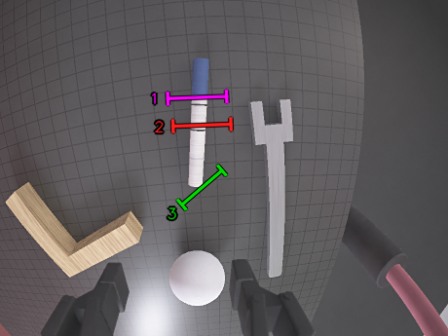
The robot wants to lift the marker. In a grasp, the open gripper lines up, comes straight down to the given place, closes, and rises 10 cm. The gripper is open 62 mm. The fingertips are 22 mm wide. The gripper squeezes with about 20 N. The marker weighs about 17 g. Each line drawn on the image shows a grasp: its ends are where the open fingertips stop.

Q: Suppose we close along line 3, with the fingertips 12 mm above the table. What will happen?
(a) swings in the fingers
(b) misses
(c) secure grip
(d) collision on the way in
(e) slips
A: e
